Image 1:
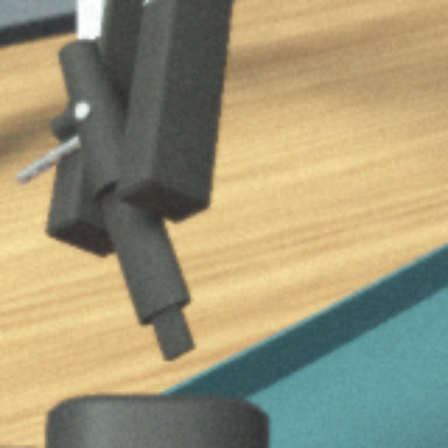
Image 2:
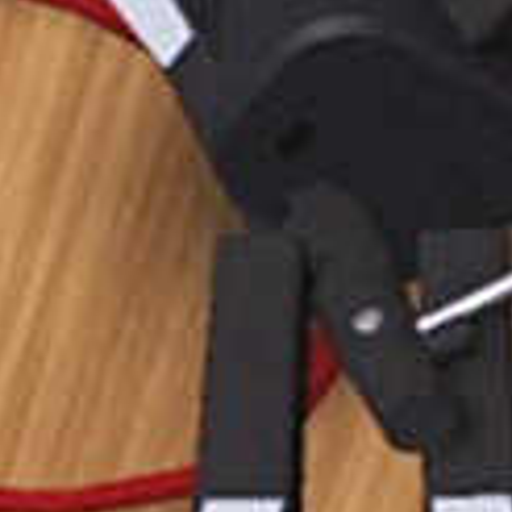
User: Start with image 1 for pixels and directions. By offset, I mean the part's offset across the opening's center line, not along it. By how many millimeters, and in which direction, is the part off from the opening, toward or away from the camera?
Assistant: 1.5 mm away from the camera
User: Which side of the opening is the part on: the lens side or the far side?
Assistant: the far side
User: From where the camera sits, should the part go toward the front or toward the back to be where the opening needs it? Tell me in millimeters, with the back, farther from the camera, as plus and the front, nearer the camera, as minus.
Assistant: -1.5 mm
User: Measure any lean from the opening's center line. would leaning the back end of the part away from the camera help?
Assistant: no
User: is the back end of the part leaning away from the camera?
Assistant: yes
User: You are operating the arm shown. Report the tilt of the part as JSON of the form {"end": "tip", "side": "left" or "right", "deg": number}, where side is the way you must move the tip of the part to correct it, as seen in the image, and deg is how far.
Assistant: {"end": "tip", "side": "left", "deg": 19}
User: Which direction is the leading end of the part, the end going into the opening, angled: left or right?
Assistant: right
